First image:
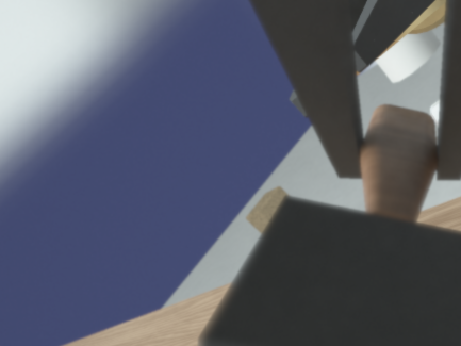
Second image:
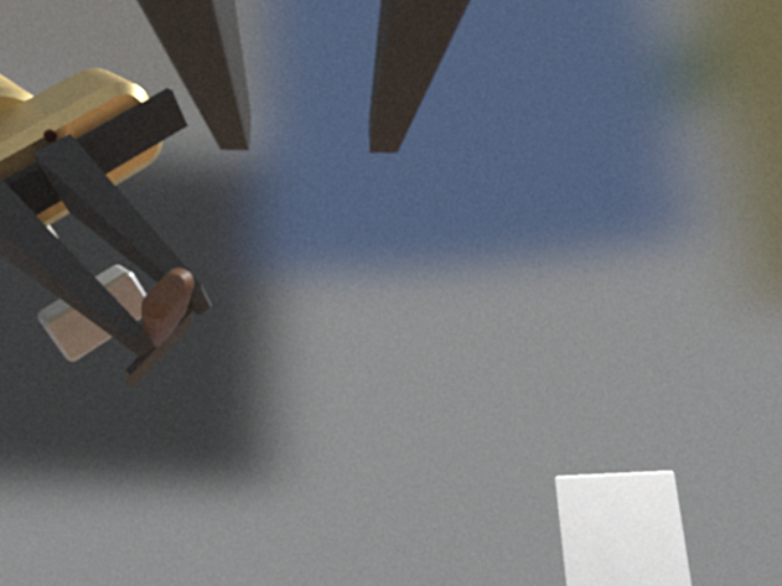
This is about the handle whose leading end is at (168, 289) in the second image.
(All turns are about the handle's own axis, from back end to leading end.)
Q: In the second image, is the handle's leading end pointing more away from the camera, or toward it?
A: toward
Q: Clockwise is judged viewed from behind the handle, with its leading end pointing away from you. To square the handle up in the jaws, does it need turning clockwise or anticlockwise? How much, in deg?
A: anticlockwise, 11°
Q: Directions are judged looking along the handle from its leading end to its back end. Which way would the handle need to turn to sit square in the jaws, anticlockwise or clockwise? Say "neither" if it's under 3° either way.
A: clockwise
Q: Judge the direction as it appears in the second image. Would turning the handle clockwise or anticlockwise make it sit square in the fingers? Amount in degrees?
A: clockwise, 11°
